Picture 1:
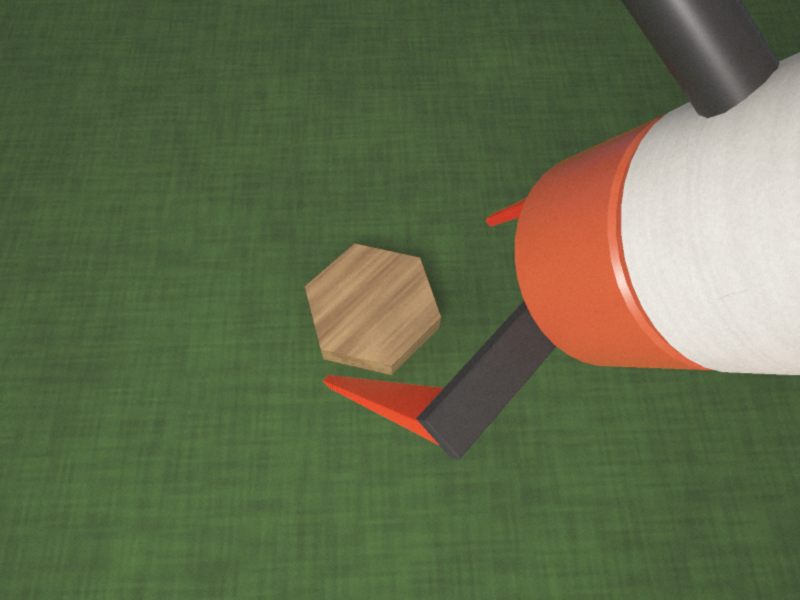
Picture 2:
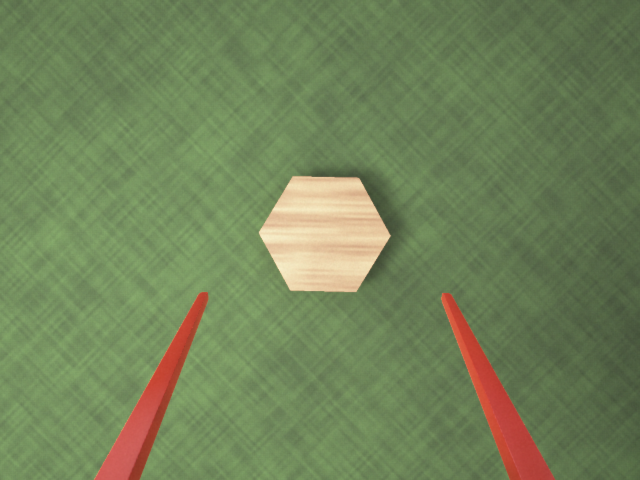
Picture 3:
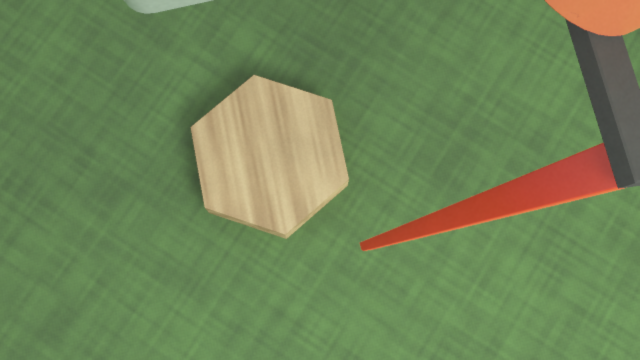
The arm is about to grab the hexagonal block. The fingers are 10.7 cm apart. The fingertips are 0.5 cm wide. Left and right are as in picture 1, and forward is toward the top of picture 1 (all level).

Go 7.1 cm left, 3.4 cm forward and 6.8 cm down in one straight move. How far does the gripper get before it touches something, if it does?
About 9.2 cm
